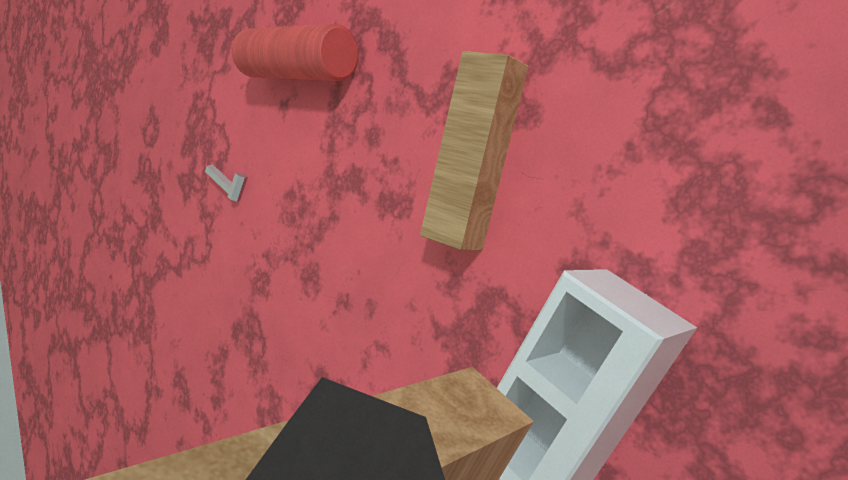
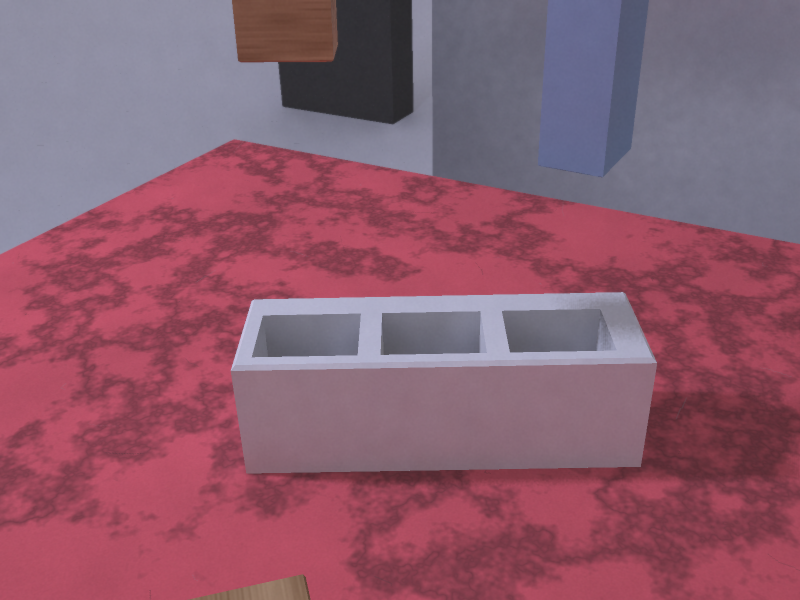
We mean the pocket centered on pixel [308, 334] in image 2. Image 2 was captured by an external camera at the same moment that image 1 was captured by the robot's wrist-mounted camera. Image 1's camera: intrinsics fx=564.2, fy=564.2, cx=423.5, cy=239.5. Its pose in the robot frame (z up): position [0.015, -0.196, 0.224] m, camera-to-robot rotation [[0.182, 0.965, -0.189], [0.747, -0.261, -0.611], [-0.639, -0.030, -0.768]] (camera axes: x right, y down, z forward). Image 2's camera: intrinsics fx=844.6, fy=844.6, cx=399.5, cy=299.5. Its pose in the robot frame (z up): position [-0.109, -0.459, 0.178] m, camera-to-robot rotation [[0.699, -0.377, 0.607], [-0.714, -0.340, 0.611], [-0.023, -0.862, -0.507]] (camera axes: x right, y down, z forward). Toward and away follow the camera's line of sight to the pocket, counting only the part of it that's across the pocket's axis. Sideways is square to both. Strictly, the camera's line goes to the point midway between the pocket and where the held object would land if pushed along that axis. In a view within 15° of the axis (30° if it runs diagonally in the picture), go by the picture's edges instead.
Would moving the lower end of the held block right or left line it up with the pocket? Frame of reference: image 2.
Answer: Left

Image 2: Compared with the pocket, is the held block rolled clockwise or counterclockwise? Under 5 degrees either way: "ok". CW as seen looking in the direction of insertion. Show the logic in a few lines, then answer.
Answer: Across its tip, its midline runs from [245, 54] to [333, 54]
Matched to the pocket, that would run from [245, 54] to [333, 54]
So it's rolled about 0°
=> ok

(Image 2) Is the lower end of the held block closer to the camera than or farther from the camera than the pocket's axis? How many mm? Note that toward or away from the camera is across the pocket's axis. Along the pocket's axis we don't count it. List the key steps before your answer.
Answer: Image 2: tip at [289, 54], pocket at [308, 334]
Image 1: tip at [477, 436], pocket at [571, 347]
Let g be the gap along the axis, d the offset away from image 2's camera, and s the offset to the right in image 2
s ≈ 1.9 mm
In image 2 it looks 76.5 mm out along the axis: 0.84 g + 0.54 d = 76.5
In image 1 it looks 25.1 mm out along the axis: 0.44 g - 0.66 d + 0.61 s = 25.1
Solving: g = 80.1 mm, d = 17.1 mm
=> Farther, 17.1 mm
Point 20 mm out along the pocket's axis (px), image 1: [543, 354]
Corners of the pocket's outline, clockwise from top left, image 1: [566, 291], [623, 331], [576, 404], [525, 361]
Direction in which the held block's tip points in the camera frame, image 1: [0.63, 0.01, 0.77]
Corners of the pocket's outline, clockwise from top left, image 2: [262, 315], [360, 313], [357, 355], [251, 357]
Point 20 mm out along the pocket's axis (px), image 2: [302, 276]
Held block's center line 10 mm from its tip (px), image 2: [287, 16]
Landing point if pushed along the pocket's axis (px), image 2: [311, 304]
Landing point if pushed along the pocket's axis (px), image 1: [615, 379]
